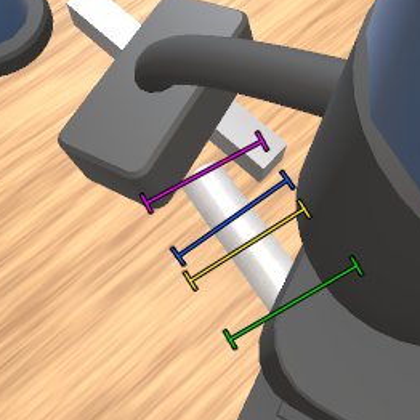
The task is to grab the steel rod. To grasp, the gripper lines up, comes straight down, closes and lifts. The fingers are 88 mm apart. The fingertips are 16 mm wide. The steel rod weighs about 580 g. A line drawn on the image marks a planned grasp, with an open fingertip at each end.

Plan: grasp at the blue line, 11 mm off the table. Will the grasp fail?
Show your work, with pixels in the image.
Open fingertips: [178, 256] and [287, 179]
Way in: clear.
The fingers overlap it by 18 mm from their tips.
Width at the pads: 29 mm
Once gripped, the pads press on it head-on.
Weight: about 580 g
Center of mass: [248, 240], 18 mm horizontally from the middle of where it's gripped
The pads can hold that.
Answer: No.
